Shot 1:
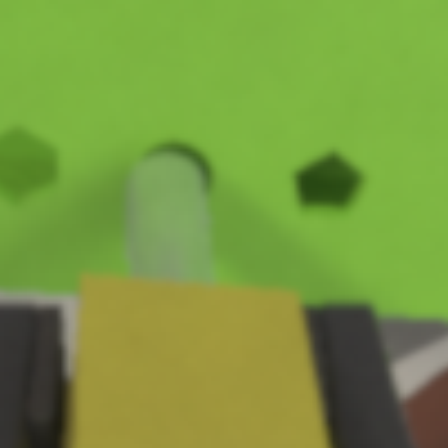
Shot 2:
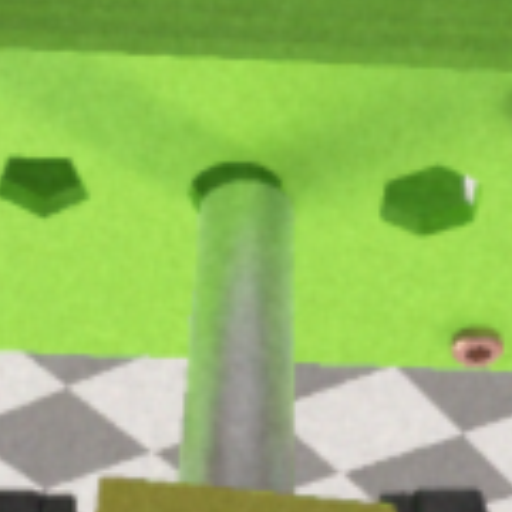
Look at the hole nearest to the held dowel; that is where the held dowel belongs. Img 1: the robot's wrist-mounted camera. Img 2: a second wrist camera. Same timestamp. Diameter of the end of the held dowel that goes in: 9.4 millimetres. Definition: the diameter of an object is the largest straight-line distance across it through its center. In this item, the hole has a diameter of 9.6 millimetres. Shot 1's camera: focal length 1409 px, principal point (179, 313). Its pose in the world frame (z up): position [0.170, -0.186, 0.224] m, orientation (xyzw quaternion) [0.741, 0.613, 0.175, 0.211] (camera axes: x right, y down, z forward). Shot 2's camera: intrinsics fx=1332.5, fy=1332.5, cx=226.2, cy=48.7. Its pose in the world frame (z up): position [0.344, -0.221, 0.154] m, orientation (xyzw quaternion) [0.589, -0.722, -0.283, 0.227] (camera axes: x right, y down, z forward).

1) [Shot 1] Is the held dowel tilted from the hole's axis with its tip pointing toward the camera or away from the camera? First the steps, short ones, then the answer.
If it were straight, the held dowel would be seen about 27° from end-on
It's seen about 30° from end-on
Its tail end leans 30 - 27 = 3° away from the camera, so its tip points toward the camera
Answer: Toward

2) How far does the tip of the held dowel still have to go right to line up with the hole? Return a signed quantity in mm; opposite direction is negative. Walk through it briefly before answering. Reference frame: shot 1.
Tip at (165, 187), hole at (174, 177)
Gap along the axis ≈ 2.7 mm
Pushed straight in, it lands at (165, 177)
Its miss has a component of 8.3 px left
Scale that way ≈ 8.05 px/mm
Offset = 8.3 / 8.05 = 1.0 mm
Answer: 1.0
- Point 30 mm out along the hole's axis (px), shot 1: (173, 302)
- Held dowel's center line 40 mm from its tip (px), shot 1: (178, 388)
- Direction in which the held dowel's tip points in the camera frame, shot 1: [-0.04, -0.57, 0.82]
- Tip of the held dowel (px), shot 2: (247, 215)
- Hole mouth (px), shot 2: (236, 194)
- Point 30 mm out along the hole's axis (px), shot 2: (236, 468)
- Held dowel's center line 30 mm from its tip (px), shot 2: (235, 488)
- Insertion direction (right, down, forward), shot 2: [0.01, -0.68, 0.74]
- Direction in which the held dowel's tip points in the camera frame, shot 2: [0.04, -0.63, 0.77]
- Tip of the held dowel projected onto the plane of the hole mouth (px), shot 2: (247, 193)
